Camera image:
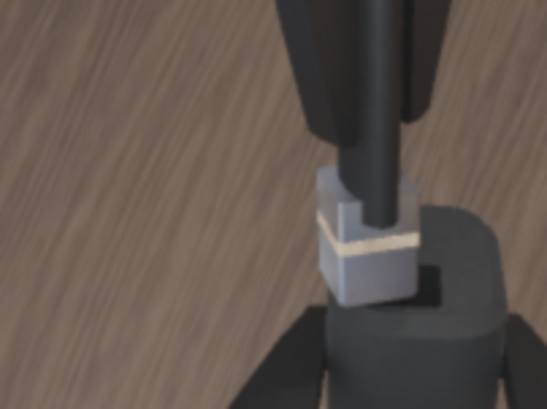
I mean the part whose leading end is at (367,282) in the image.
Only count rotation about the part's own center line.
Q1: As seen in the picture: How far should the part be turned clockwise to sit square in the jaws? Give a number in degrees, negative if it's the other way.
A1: -27
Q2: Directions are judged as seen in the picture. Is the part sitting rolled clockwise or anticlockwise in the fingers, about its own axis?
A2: clockwise
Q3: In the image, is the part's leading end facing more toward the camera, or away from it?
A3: away
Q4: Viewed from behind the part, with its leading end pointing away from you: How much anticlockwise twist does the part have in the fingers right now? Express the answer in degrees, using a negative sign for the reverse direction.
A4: -27
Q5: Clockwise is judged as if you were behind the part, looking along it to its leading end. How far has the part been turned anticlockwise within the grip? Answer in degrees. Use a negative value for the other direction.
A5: -27
